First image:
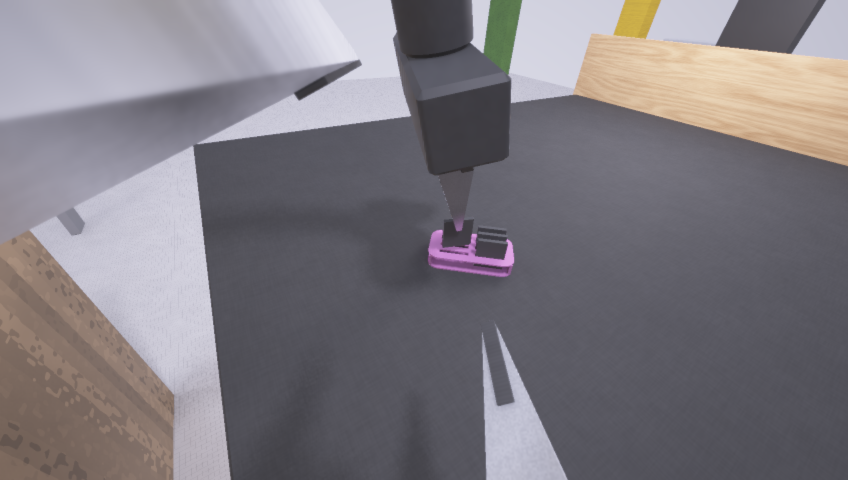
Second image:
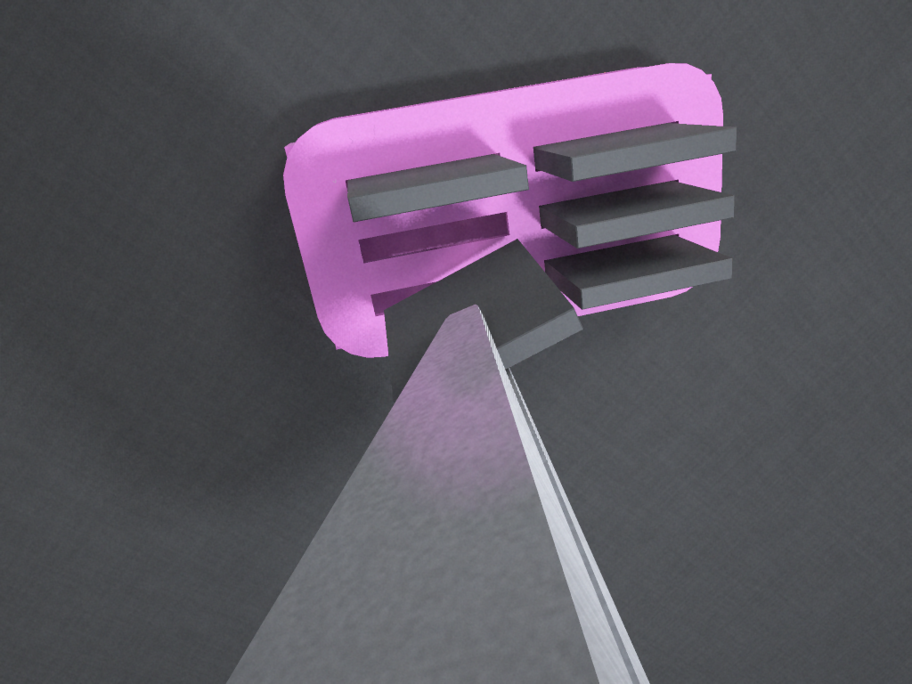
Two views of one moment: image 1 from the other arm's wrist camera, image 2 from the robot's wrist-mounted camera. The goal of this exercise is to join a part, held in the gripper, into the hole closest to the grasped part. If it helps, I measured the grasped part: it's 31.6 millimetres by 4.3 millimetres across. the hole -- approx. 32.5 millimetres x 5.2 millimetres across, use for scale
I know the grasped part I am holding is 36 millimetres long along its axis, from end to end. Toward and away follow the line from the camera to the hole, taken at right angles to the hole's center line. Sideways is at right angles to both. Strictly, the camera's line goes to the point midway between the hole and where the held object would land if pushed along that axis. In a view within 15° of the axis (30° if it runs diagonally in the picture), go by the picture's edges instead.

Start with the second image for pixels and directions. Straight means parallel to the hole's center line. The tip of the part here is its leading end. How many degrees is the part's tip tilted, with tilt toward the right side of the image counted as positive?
3°
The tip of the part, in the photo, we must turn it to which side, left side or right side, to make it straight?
left
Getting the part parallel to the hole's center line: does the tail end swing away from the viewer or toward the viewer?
toward
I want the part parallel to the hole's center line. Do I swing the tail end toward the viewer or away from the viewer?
toward
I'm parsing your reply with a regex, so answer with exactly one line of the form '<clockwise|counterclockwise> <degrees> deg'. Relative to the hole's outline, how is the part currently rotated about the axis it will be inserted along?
counterclockwise 19 deg
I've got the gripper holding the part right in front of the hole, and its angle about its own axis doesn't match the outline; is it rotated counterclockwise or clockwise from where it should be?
It's rotated 19° counterclockwise from where it should be.
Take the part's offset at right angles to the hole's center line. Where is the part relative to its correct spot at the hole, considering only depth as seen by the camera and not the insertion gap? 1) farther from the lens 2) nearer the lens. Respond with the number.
2
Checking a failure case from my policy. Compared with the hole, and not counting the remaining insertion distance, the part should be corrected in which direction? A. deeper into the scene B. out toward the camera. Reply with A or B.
A
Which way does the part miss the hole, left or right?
right
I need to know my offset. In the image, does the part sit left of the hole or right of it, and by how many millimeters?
Right of it, 2.7 mm
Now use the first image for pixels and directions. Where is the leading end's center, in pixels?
[456, 245]
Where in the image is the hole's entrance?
[453, 252]
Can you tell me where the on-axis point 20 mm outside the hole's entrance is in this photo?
[455, 237]
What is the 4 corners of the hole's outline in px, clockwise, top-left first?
[439, 248], [468, 252], [468, 255], [439, 251]
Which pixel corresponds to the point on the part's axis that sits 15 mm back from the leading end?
[457, 234]
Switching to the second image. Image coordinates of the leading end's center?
[454, 282]
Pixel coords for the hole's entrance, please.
[444, 291]
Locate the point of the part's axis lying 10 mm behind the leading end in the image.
[461, 301]
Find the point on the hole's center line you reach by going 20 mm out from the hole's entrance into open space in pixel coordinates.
[459, 321]
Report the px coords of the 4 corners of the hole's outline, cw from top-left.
[370, 294], [513, 266], [516, 288], [375, 316]
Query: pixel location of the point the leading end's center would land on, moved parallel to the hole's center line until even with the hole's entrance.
[449, 273]
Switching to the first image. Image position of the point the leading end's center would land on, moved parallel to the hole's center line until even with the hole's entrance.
[455, 250]
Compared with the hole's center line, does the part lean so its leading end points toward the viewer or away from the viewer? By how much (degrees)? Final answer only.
away, 5 deg
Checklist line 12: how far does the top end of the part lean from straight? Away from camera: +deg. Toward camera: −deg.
-5°
